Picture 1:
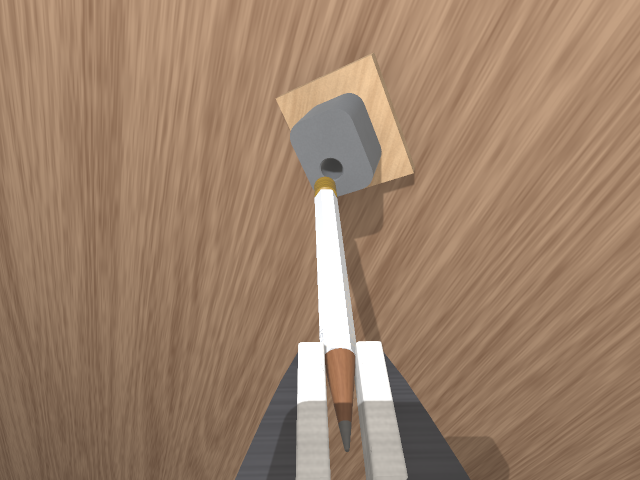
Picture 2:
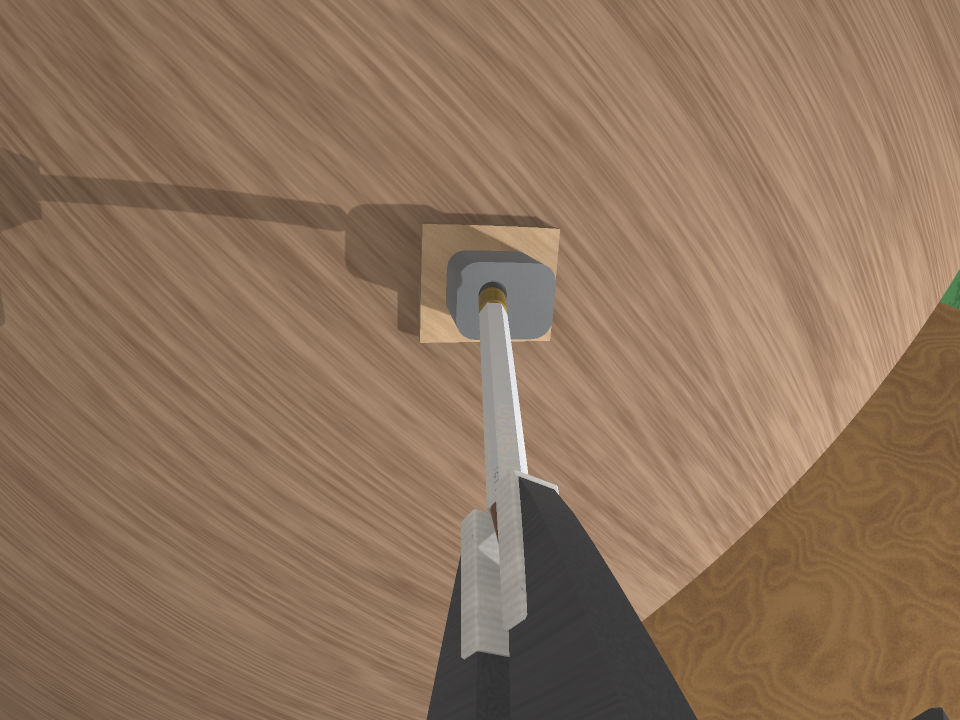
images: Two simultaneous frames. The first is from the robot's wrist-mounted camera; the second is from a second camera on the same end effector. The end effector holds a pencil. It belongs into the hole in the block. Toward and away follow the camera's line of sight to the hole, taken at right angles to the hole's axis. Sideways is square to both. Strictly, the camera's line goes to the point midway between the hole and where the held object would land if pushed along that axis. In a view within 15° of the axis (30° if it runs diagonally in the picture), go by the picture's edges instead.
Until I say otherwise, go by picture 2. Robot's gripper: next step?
Tilt the pencil's rear end 10° right and 13° up in the image, pivoting on its leading end. Shift the pencil 2 mm right and 2 mm down in the image. Then push it straight in.
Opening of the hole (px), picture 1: [331, 169]
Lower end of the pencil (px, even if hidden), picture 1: [324, 185]
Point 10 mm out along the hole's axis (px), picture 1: [325, 179]
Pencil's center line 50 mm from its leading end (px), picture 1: [331, 261]
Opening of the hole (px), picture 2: [492, 295]
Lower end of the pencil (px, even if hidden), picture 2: [491, 297]
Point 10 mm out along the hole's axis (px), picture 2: [498, 302]
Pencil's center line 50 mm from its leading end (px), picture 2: [500, 392]
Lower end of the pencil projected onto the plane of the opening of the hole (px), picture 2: [485, 291]
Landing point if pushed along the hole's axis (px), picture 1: [330, 175]
